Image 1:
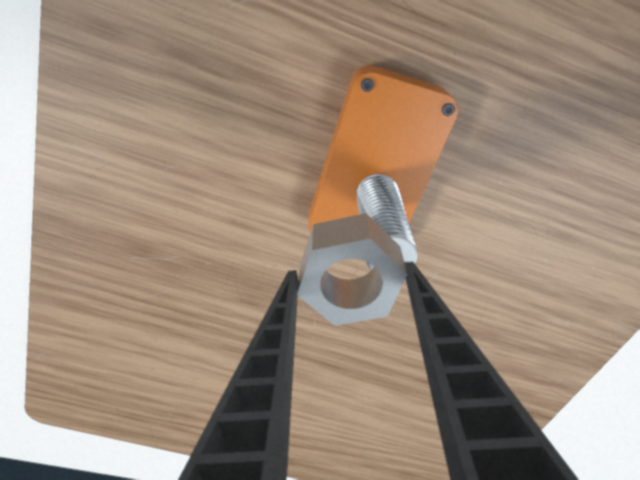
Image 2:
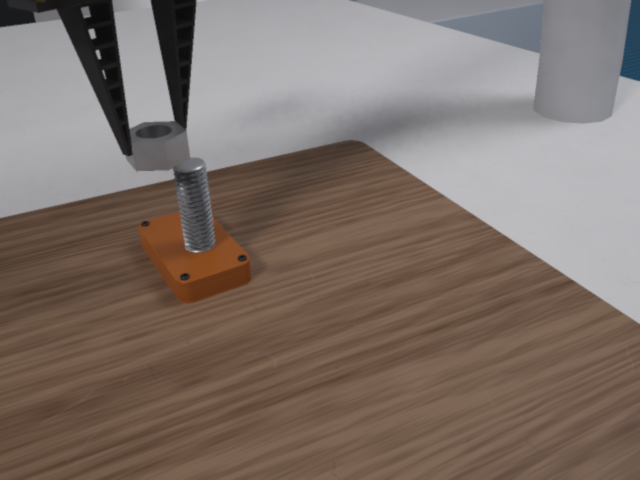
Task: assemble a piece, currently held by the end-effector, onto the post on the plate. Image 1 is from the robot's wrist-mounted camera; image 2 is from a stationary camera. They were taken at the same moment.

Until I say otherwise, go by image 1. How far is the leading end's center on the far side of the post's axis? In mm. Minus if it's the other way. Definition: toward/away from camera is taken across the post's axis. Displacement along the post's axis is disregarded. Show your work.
Image 1: leading end at (349, 256), post at (391, 258)
Image 2: leading end at (158, 159), post at (188, 163)
Let g be the gap along the axis, d the offset away from image 1's camera, and s the offset to the right in image 1
s ≈ -15.3 mm
In image 1 it looks -4.0 mm out along the axis: 0.57 g + 0.82 d + 0.06 s = -4.0
In image 2 it looks 4.4 mm out along the axis: 0.92 g - 0.29 d + 0.28 s = 4.4
Solving: g = 6.8 mm, d = -8.5 mm
Answer: -8.5

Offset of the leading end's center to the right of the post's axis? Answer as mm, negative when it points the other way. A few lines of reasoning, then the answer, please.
Leading end at (349, 256), post at (391, 258)
Gap along the axis ≈ 6.8 mm
Pushed straight on, it lands at (348, 245)
Its miss has a component of 41.0 px left
Scale that way ≈ 2.69 px/mm
Offset = 41.0 / 2.69 = 15.2 mm
Answer: -15.2

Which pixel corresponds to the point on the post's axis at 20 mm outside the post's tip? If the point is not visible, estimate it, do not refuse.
(398, 291)

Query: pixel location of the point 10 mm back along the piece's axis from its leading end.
(350, 272)

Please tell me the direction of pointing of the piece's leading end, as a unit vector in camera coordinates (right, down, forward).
[0.01, -0.52, 0.85]

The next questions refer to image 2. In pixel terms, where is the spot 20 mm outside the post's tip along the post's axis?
(184, 131)

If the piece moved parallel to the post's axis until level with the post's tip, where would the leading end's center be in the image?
(160, 169)
